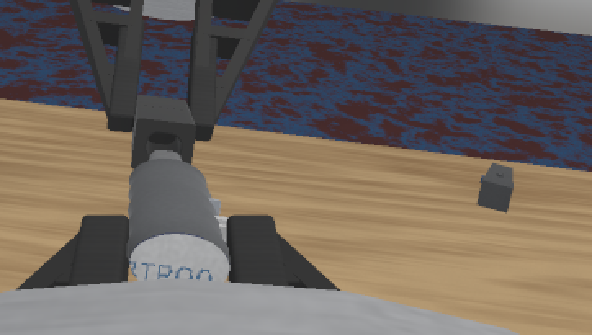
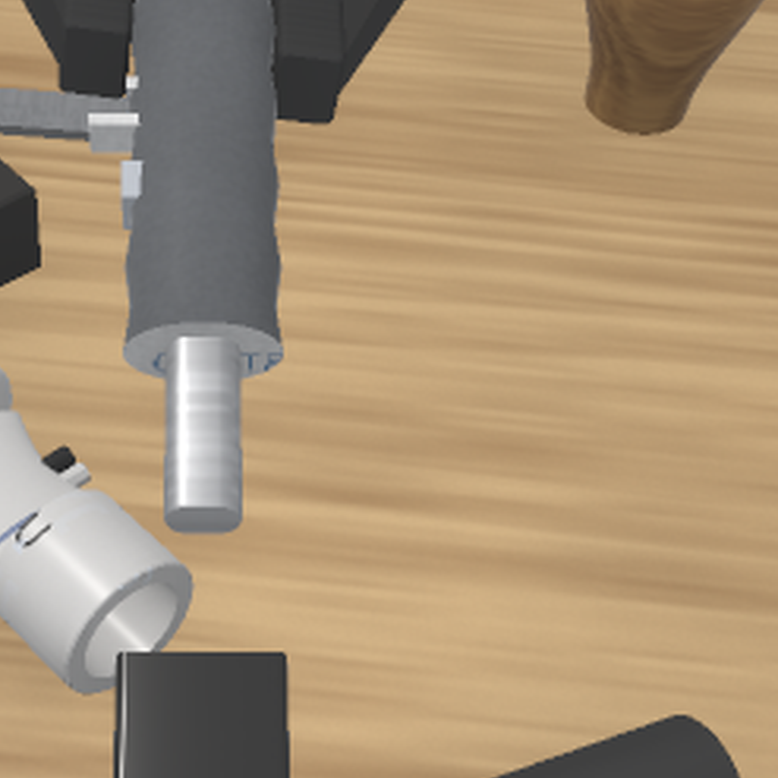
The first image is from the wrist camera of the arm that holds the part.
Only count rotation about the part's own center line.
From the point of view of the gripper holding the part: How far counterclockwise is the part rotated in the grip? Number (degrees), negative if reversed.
-7

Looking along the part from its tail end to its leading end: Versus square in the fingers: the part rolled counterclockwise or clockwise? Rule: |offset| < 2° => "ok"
Clockwise

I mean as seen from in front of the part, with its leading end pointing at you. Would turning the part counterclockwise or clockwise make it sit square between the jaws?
Clockwise
